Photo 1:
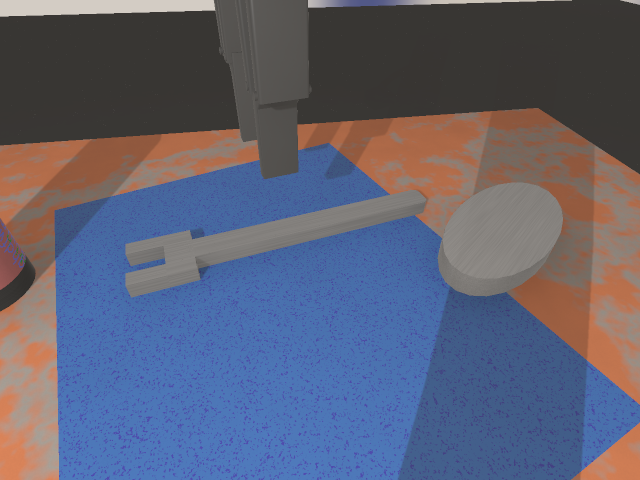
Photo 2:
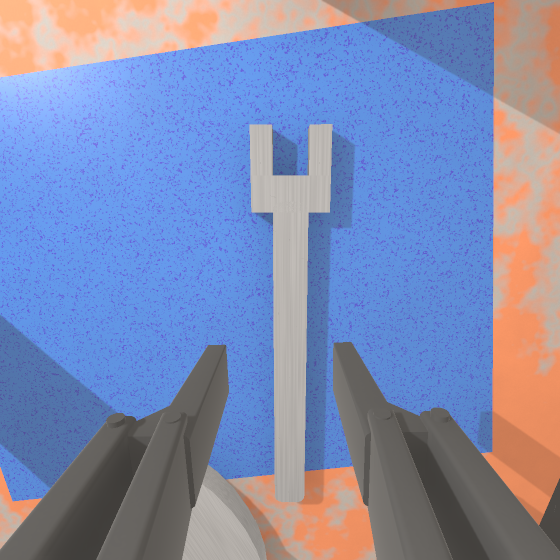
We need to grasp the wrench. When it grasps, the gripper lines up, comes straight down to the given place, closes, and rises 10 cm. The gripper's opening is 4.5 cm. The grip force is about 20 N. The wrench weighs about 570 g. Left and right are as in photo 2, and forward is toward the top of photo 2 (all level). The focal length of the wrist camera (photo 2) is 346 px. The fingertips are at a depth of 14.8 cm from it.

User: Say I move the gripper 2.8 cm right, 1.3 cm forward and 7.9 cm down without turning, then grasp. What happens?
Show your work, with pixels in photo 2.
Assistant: Open fingertips: (289, 293) and (359, 291)
Their height above the table: 0.3 cm
Way in: a finger hits the wrench at (277, 313).
Answer: A finger hits the wrench on the way in.
